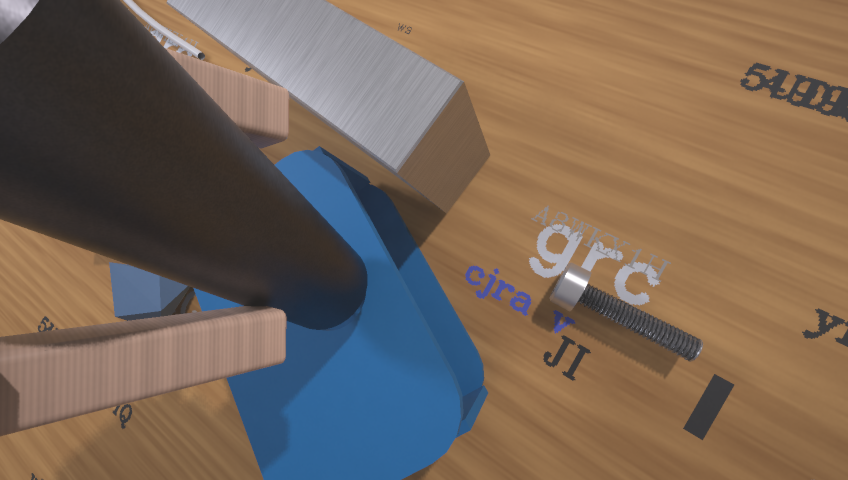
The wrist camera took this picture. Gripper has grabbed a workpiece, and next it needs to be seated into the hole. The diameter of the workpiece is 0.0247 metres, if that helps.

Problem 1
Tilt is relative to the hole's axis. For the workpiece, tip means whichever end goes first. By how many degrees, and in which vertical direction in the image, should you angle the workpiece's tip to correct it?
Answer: 14.7° up
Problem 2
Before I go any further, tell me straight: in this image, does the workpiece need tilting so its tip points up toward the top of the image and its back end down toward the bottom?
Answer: Yes
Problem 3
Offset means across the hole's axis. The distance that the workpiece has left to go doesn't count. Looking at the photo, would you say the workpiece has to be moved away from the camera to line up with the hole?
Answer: Yes
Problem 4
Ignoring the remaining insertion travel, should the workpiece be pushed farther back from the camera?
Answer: Yes.
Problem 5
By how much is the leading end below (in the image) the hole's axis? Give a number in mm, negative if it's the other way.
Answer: -0.6
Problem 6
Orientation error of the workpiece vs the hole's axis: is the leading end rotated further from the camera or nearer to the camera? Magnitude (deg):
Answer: Further, 7.6°
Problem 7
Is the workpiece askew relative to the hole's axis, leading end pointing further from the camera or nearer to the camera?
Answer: Further
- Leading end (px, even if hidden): (327, 286)
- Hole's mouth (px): (328, 288)
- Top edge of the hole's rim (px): (330, 246)
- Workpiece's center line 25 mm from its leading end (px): (282, 256)
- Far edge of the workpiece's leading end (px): (293, 284)
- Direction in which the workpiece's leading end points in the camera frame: [0.16, 0.38, 0.91]
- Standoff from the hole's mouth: 7.3 mm
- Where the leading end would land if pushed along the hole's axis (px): (340, 286)
